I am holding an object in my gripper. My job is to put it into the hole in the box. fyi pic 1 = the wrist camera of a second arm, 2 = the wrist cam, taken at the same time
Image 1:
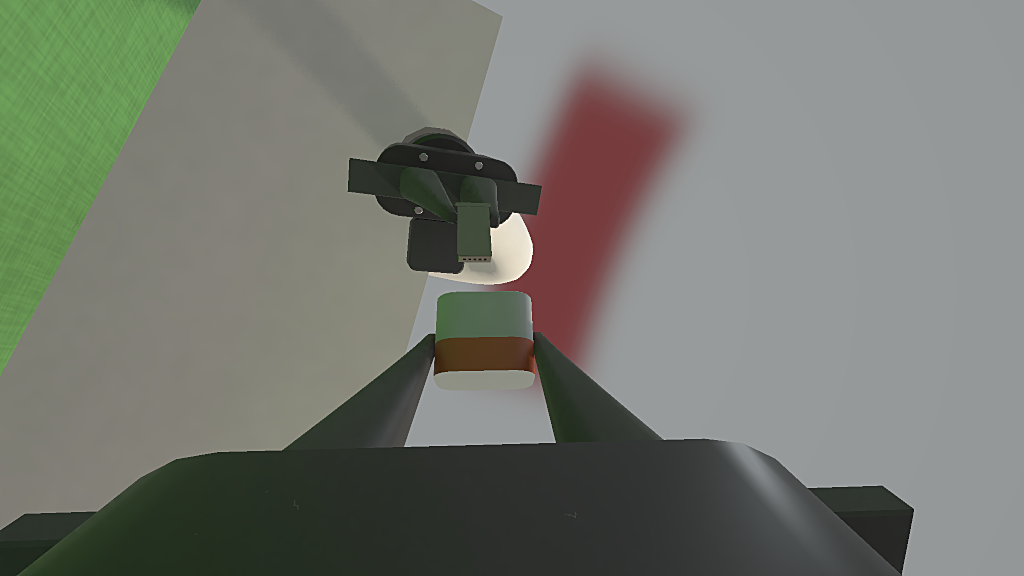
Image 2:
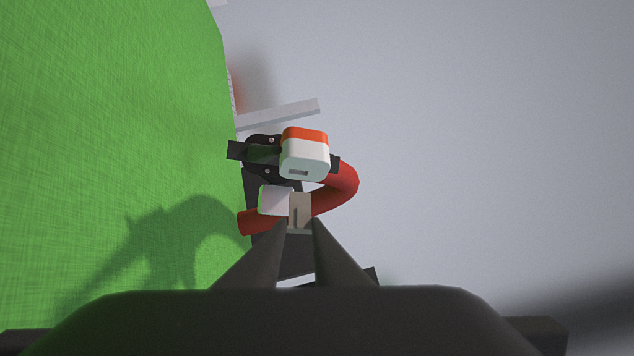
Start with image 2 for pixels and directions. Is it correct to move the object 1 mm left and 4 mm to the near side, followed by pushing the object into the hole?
No. That move goes the wrong way. Tilt the object's tail end 6° to the far side, pivoting on its leading end. Roll it 6° clockwise, as seen from its tail end. Shift the object 1 mm left and 4 mm to the far side. Then slide it straight in.
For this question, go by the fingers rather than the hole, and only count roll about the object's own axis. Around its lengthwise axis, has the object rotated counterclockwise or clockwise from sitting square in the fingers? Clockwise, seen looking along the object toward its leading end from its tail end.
clockwise
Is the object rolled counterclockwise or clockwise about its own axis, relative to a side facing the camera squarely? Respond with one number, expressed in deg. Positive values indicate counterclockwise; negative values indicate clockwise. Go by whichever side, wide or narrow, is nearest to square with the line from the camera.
-7
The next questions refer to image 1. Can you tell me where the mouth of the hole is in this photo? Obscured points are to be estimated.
(474, 302)
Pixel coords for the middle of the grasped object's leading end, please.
(474, 259)
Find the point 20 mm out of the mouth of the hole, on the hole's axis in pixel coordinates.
(474, 254)
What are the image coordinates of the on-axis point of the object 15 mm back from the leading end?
(473, 229)
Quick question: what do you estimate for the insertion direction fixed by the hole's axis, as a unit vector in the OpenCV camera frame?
[0.03, 0.89, -0.45]
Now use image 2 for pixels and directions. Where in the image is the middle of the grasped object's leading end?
(300, 193)
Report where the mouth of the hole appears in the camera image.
(298, 172)
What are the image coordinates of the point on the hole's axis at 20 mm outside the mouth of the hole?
(298, 197)
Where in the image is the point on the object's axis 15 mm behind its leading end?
(299, 213)
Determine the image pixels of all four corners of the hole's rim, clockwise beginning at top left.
(289, 168), (308, 171), (307, 175), (288, 173)
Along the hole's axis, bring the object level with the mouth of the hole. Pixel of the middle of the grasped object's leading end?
(299, 168)
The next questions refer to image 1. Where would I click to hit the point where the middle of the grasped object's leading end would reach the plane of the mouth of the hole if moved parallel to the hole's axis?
(474, 307)
